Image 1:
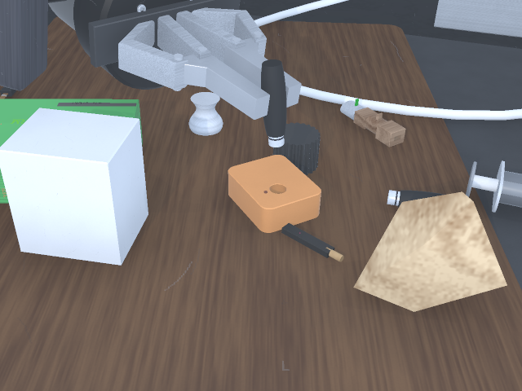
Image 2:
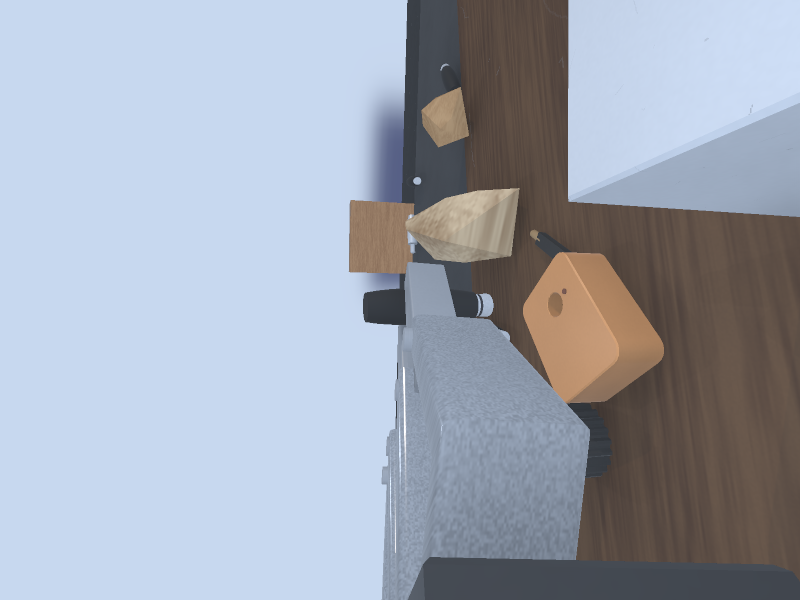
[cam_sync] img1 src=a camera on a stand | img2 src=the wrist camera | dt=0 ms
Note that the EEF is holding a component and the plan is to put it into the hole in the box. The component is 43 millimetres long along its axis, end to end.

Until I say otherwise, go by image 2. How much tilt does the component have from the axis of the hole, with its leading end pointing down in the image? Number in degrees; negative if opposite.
-1.4
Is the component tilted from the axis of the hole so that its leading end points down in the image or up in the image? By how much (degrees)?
Up, 1.4°
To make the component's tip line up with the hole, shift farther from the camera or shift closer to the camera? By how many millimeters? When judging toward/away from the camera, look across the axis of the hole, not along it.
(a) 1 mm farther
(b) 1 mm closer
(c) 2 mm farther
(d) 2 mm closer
c
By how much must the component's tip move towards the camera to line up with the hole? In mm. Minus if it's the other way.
-2
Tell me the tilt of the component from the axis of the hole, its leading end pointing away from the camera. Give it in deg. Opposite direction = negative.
5.4
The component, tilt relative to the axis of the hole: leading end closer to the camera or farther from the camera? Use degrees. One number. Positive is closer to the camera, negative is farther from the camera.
-5.4
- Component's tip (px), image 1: [276, 143]
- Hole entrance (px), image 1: [278, 188]
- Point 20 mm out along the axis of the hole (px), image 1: [279, 156]
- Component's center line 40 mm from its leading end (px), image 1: [272, 69]
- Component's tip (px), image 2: [487, 305]
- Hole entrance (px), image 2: [554, 304]
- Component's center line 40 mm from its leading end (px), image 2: [375, 307]
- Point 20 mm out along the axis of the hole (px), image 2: [504, 304]
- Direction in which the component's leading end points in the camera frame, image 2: [0.96, -0.01, 0.27]
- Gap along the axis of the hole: 27 mm
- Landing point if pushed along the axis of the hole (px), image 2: [557, 305]
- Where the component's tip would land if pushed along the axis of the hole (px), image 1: [274, 187]
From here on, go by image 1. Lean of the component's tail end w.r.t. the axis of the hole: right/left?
Left
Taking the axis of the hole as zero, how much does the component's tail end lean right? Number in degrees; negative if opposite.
-5.2
